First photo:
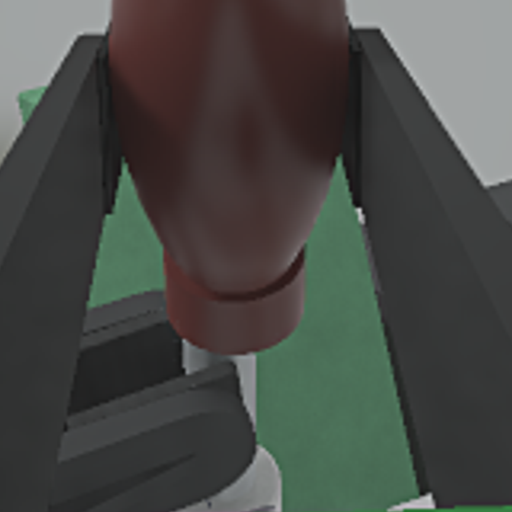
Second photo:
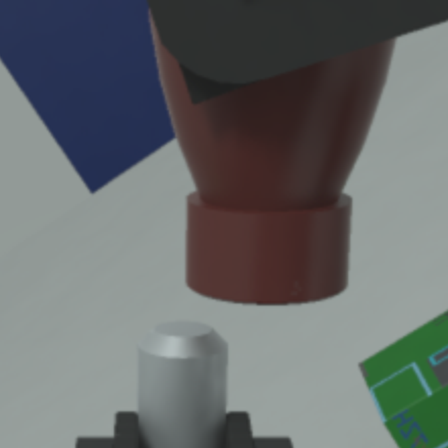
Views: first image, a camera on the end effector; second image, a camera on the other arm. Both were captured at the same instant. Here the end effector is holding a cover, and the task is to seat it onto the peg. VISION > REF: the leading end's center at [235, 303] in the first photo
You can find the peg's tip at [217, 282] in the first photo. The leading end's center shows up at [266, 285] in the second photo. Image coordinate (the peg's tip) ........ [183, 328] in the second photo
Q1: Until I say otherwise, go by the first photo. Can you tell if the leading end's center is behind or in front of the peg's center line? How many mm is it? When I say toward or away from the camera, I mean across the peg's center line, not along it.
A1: 8.1 mm in front
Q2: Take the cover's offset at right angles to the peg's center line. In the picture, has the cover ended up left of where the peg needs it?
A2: No
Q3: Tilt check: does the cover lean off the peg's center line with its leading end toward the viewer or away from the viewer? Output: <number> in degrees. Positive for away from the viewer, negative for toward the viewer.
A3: 0
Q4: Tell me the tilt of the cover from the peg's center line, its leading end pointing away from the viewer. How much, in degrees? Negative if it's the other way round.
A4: 0
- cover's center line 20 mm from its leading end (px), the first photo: [232, 176]
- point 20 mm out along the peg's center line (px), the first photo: [212, 161]
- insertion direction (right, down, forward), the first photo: [0.01, 0.81, 0.59]
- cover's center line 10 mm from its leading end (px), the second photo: [269, 185]
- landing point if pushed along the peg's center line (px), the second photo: [264, 329]
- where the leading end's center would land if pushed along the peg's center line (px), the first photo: [236, 330]
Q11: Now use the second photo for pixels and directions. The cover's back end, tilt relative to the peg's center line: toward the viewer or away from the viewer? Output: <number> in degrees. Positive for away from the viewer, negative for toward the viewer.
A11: 0
